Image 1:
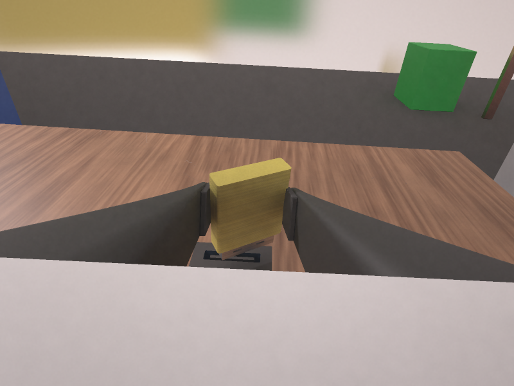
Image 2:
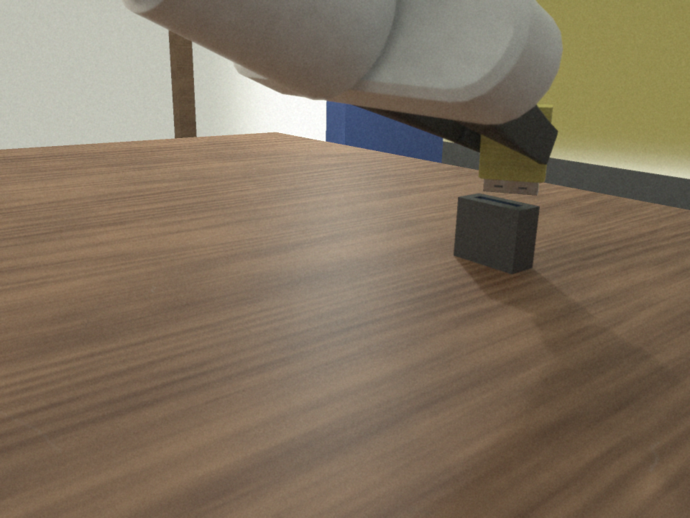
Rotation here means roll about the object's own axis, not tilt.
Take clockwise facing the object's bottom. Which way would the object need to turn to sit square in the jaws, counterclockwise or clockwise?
counterclockwise
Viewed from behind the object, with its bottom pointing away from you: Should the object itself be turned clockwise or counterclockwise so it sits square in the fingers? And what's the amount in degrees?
28° clockwise
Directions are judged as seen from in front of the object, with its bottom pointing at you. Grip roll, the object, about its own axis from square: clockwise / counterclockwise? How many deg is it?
28° clockwise
